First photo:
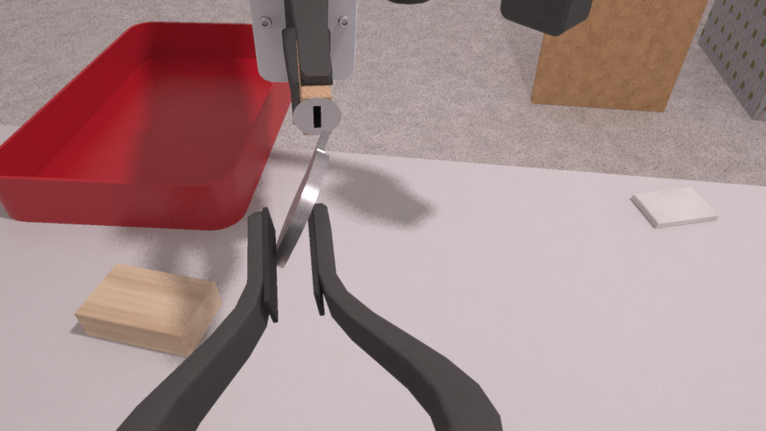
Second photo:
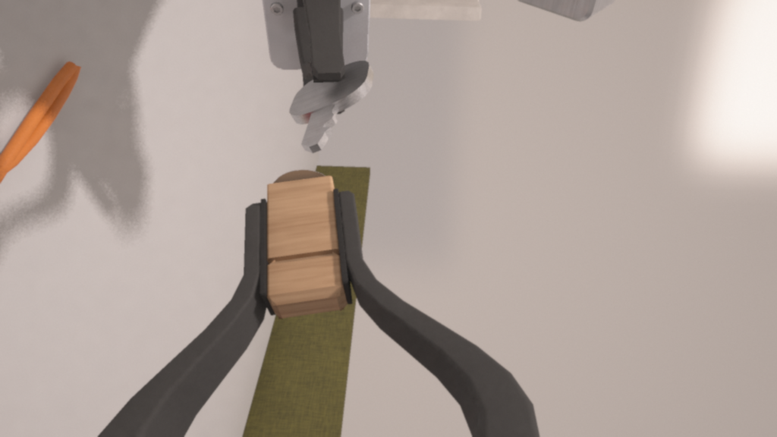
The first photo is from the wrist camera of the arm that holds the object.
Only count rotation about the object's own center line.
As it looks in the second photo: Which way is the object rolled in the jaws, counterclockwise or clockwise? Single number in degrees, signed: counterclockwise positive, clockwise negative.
29
